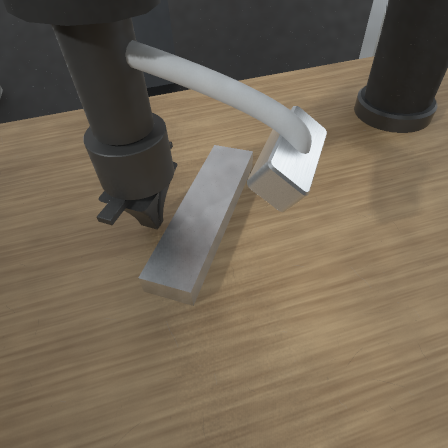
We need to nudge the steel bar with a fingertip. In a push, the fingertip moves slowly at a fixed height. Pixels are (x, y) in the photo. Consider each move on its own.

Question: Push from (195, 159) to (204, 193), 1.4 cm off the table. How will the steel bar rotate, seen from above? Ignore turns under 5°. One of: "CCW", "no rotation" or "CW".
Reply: CW

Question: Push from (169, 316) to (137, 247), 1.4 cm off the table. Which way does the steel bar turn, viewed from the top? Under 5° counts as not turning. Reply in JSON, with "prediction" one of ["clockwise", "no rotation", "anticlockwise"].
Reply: {"prediction": "clockwise"}

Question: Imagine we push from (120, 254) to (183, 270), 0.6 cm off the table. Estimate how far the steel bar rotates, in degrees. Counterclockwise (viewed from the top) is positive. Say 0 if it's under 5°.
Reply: 19

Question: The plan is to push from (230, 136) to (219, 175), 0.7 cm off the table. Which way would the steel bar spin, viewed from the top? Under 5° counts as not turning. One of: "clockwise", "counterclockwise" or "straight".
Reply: straight

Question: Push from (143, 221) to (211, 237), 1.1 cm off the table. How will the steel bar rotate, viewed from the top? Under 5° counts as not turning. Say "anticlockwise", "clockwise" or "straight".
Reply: anticlockwise

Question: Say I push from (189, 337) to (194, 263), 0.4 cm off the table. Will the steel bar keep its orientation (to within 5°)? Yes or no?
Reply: Yes

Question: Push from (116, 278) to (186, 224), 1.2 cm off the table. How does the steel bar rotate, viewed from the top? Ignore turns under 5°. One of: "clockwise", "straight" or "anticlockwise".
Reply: anticlockwise

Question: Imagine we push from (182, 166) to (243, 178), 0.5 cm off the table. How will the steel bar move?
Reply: It slides, and turns clockwise by about 30° (seen from above).

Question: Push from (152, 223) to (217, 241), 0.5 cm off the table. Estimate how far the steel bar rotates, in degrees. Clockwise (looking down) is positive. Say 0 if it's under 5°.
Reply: -32

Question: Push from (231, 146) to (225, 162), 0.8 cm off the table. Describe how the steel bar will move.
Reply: It slides along with almost no turn.

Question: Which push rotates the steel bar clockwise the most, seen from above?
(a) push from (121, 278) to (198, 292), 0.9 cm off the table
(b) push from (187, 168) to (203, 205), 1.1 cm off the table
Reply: (b)
